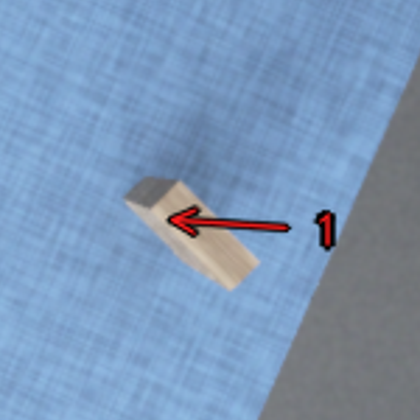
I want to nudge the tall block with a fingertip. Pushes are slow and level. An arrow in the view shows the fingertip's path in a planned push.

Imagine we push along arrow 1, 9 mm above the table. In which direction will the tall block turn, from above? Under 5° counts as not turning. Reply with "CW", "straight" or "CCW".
CW
